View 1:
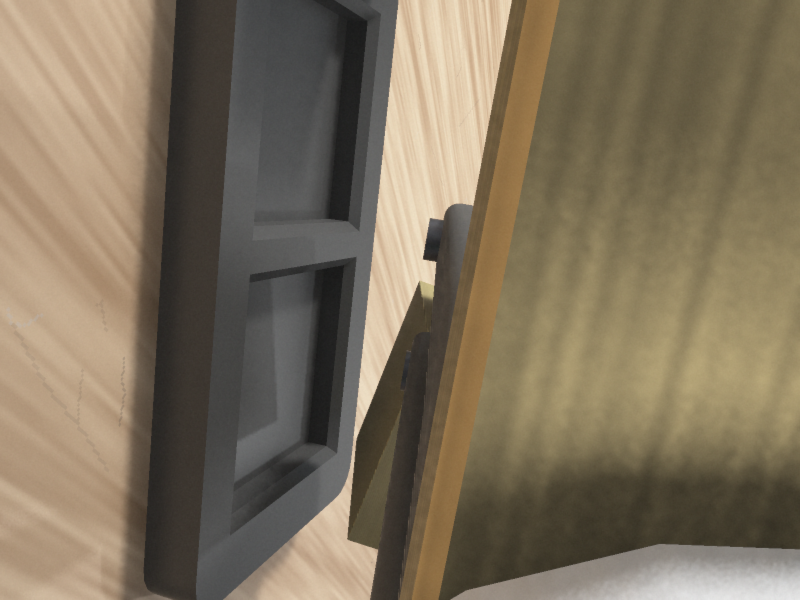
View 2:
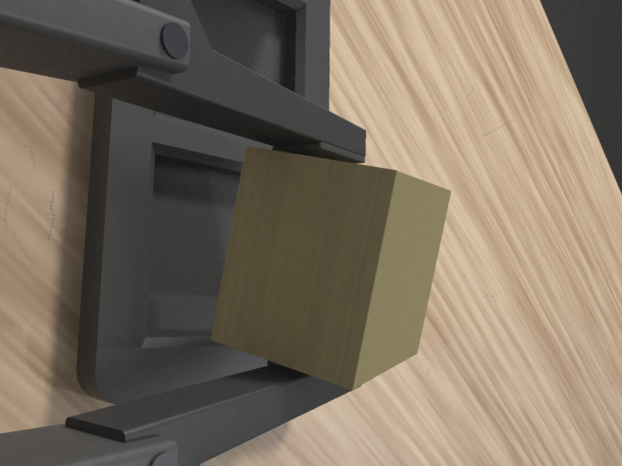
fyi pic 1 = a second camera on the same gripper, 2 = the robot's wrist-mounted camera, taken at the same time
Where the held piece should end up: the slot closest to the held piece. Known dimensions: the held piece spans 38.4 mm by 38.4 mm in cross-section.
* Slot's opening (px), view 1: [301, 379]
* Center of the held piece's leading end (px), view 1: [386, 397]
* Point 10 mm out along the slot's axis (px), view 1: [347, 389]
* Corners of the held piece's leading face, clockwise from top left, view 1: [419, 280], [429, 339], [346, 539], [356, 438]
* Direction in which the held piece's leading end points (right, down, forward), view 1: [-0.93, -0.34, -0.11]
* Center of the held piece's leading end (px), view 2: [277, 244]
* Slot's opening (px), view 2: [232, 251]
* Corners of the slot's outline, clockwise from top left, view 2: [159, 152], [298, 181], [295, 335], [149, 338]
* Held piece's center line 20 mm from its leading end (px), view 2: [359, 264]
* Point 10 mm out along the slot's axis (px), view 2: [257, 248]
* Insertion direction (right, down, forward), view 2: [-0.67, 0.09, 0.73]
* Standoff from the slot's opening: 18.2 mm
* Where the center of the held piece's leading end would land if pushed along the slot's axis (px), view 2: [230, 250]
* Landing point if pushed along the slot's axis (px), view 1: [299, 379]

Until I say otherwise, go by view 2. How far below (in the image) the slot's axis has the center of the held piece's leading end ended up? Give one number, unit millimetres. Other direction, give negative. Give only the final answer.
-0.2

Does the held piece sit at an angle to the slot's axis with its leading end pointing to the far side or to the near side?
Near side

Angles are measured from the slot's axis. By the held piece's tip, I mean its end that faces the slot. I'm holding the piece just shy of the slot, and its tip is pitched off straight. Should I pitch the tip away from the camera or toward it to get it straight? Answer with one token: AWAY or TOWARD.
AWAY

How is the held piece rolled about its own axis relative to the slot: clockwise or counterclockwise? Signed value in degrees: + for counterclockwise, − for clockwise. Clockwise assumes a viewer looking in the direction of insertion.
+3

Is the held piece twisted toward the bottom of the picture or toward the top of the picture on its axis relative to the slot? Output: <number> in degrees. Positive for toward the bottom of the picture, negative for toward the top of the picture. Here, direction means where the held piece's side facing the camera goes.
+3

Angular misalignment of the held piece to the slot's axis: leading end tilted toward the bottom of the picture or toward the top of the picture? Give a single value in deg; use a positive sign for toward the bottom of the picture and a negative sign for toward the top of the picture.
-18

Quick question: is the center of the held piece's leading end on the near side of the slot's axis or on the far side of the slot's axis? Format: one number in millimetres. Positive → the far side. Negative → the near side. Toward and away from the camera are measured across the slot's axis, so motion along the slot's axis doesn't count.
-0.5

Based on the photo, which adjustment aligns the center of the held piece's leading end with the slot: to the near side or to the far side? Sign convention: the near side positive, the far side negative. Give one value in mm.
-0.5
